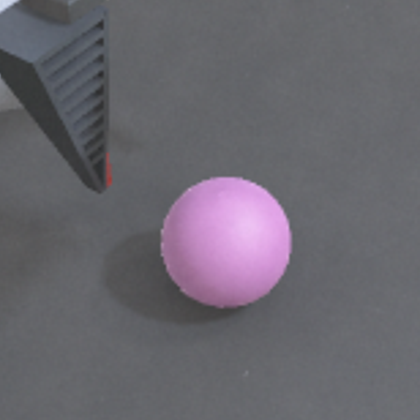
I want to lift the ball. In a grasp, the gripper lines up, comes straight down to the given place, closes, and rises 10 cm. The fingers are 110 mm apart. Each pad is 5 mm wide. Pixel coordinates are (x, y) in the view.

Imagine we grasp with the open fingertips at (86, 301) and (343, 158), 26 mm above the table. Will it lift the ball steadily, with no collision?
Yes.
